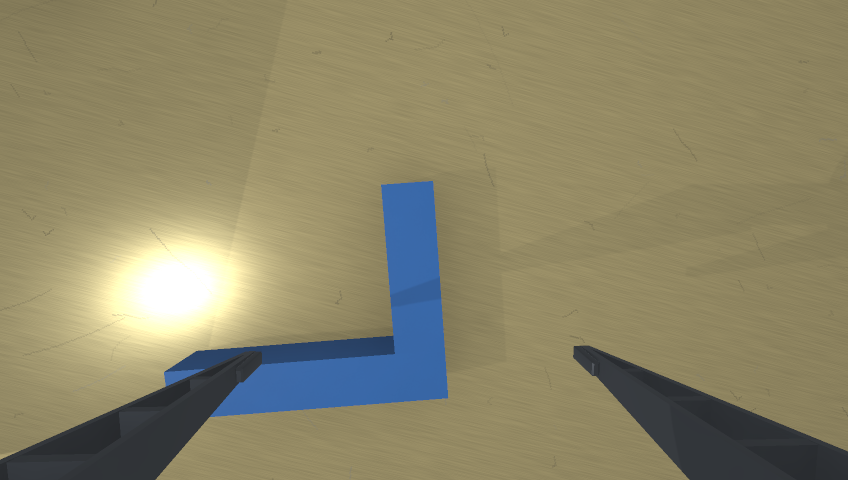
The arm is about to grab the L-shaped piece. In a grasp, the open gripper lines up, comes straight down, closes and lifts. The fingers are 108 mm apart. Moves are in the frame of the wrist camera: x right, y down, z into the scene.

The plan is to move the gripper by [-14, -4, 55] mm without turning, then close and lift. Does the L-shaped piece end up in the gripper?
Yes

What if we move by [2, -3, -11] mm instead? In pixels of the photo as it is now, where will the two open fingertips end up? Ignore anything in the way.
[253, 358] and [593, 352]

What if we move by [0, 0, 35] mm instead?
[296, 332] and [541, 328]

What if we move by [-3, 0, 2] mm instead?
[256, 355] and [562, 350]

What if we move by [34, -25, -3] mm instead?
[359, 285] and [675, 281]
